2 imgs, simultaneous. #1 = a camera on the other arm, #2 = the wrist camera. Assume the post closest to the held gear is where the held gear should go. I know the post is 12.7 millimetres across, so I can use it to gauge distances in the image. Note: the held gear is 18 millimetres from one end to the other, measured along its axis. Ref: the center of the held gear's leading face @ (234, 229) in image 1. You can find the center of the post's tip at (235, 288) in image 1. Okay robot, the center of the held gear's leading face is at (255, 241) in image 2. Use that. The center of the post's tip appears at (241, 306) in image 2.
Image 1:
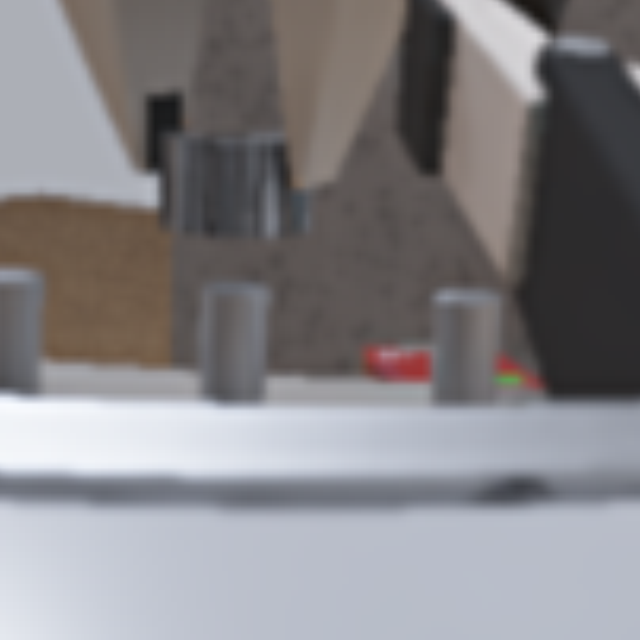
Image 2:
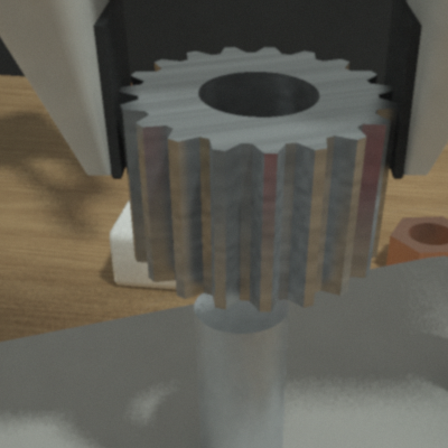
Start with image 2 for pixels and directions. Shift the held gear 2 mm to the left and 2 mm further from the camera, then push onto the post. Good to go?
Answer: Yes. It's already straight, so go ahead.
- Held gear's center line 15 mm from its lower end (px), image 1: (236, 152)
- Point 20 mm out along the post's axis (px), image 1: (237, 186)
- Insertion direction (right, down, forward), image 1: [-0.02, 1.00, -0.01]
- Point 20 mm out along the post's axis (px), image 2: (240, 163)
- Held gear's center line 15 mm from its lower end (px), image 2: (258, 121)
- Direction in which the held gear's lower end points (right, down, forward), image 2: [-0.02, 0.74, 0.67]
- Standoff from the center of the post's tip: 11 mm
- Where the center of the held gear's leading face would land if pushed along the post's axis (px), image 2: (254, 316)
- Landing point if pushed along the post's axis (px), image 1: (232, 285)
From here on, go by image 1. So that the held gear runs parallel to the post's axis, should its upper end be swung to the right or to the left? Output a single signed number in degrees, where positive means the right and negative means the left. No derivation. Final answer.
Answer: 0
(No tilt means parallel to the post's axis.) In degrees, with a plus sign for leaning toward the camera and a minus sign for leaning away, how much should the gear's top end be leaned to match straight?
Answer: +2°
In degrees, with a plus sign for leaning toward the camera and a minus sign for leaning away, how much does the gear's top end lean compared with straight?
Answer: -2°
